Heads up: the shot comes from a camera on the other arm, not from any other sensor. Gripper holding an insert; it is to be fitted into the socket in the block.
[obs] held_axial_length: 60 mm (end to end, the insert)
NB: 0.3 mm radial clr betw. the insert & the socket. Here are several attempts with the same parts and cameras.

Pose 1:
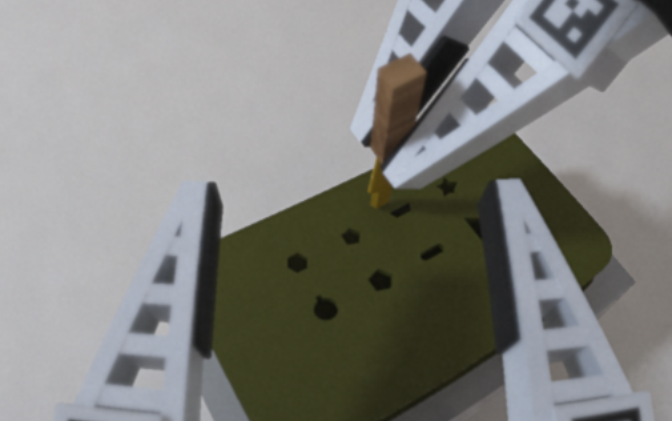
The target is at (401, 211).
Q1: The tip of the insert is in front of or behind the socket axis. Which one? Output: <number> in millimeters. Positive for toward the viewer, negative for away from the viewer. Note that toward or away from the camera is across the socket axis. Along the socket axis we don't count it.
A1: 0

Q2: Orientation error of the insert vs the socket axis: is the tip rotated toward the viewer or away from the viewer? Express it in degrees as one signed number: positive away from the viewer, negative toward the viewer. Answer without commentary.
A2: 10.4

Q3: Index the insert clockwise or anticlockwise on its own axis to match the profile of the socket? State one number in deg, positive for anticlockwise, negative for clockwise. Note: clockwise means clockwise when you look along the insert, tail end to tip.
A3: 0.4

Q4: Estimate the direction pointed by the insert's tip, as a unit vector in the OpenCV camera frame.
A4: [0.03, 0.52, 0.86]

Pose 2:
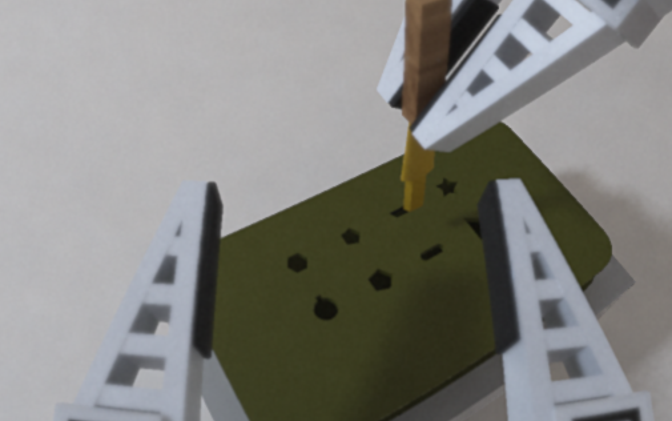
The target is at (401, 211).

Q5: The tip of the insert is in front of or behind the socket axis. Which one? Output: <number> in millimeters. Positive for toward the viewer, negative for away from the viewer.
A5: 4

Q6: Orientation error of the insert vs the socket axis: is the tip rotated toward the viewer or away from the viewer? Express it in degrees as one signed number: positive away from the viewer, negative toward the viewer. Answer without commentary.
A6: -5.3

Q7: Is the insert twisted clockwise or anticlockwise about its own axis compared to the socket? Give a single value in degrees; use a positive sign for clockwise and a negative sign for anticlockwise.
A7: 1.1

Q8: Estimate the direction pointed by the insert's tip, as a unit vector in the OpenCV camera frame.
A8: [0.06, 0.74, 0.67]

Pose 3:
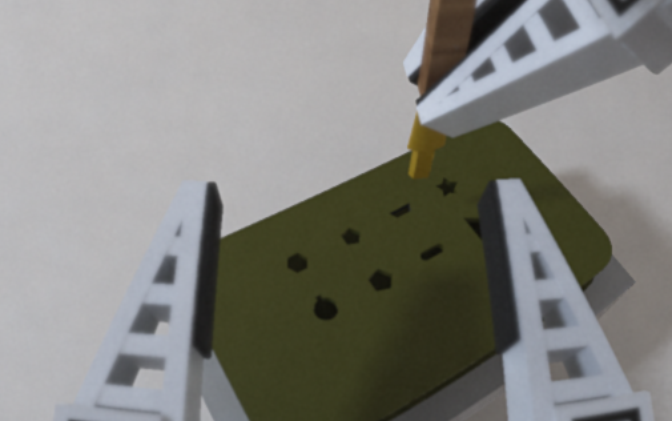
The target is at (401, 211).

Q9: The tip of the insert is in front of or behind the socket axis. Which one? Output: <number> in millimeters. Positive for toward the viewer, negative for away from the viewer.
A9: -2

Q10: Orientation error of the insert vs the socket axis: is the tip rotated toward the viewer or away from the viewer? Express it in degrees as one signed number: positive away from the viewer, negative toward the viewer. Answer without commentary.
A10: 1.8

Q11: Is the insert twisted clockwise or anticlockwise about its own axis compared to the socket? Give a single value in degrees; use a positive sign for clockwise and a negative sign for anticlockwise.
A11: 22.4

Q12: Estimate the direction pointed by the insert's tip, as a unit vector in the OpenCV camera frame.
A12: [0.02, 0.64, 0.77]

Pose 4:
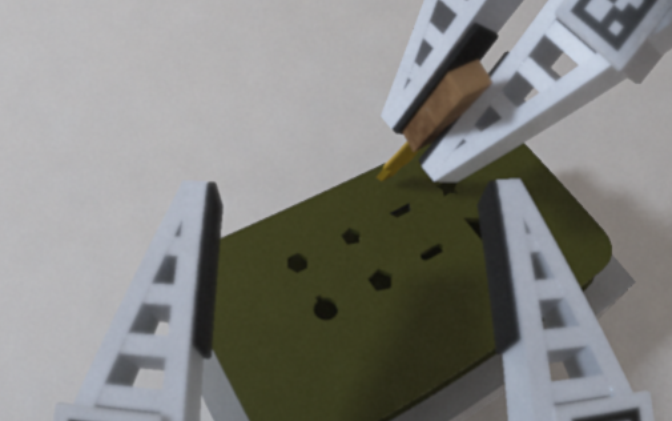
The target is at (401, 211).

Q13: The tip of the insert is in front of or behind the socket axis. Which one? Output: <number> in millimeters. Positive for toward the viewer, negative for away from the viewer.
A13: -7

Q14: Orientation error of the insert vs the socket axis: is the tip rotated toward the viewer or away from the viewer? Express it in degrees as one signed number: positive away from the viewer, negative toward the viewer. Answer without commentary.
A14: 16.3

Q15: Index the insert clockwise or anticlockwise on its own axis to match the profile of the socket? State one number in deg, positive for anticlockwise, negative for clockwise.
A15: 0.0

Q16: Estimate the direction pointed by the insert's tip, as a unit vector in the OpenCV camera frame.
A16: [-0.15, 0.38, 0.91]

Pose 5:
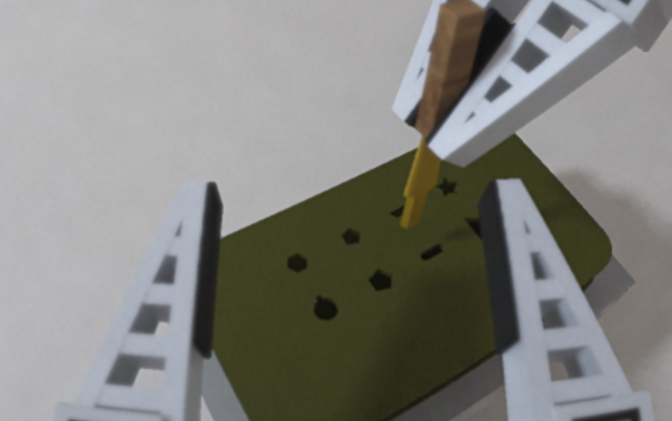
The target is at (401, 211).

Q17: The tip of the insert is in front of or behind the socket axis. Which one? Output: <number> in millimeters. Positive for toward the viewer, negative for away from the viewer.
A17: 9

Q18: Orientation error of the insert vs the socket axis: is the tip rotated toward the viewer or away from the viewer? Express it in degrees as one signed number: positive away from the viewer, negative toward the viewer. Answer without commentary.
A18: -9.4

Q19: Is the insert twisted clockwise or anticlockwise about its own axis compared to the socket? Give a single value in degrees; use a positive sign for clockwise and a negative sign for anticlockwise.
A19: -0.7

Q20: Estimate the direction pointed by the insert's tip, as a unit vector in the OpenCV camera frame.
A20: [-0.06, 0.77, 0.64]

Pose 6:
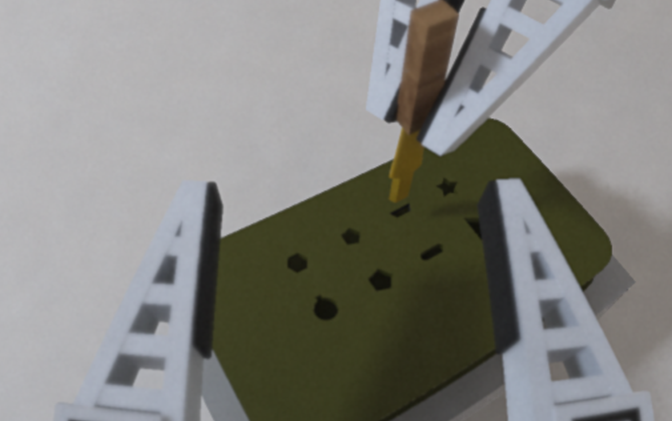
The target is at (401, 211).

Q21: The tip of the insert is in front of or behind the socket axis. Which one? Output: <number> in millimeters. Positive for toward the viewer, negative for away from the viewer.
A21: 2

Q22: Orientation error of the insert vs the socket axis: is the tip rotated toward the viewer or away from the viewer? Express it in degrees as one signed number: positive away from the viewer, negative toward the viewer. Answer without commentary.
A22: 1.3

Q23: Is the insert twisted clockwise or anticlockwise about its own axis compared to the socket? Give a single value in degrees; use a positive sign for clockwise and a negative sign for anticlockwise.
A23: -0.8

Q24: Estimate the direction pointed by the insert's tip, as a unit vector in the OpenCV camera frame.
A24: [0.00, 0.64, 0.76]

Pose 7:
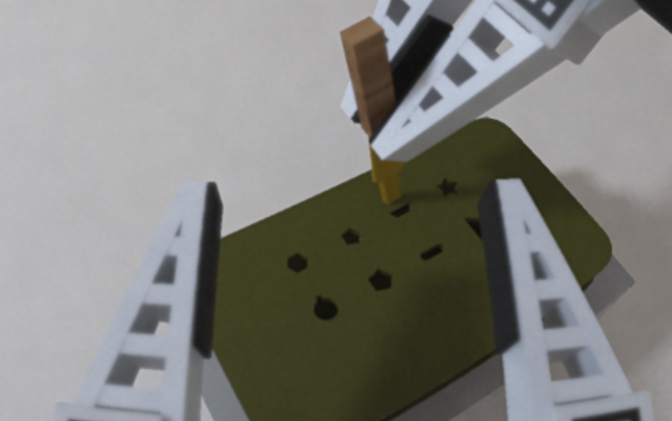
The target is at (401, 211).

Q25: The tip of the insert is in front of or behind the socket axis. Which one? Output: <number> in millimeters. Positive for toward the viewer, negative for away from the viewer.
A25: -3

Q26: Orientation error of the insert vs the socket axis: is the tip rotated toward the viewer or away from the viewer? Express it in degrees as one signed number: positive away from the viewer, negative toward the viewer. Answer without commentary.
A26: 3.4

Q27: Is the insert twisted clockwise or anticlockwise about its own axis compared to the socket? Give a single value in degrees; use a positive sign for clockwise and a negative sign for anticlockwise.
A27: 0.0

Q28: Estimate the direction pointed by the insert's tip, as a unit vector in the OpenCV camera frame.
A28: [0.19, 0.64, 0.74]
